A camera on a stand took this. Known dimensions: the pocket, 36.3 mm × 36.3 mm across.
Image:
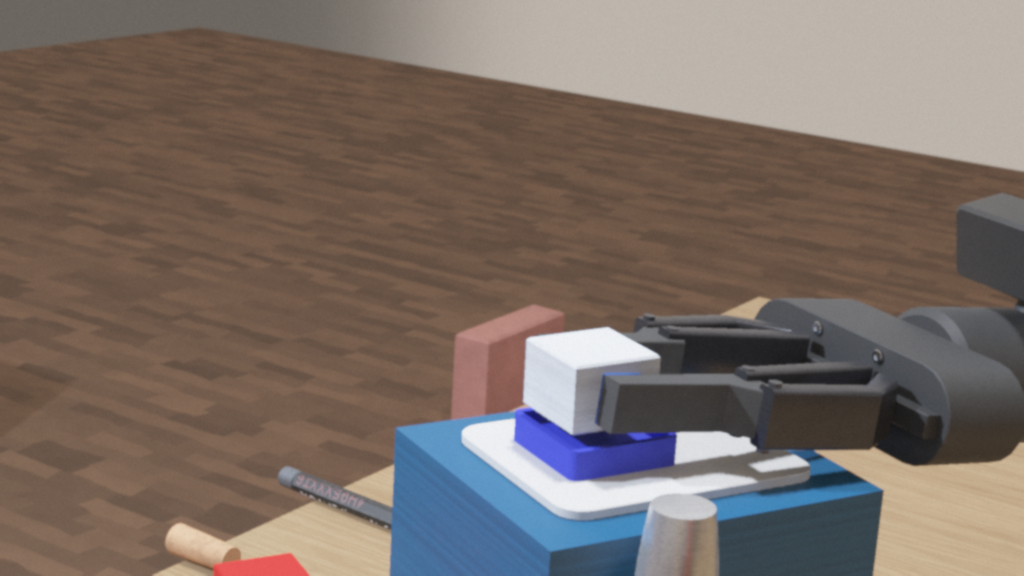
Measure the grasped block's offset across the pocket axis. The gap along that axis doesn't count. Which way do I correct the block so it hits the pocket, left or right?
right
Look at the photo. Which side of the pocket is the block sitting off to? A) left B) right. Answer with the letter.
A
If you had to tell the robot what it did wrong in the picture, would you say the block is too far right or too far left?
I'd say it's too far left.
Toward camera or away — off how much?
2 mm toward the camera.
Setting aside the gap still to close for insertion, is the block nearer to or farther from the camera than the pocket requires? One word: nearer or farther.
nearer
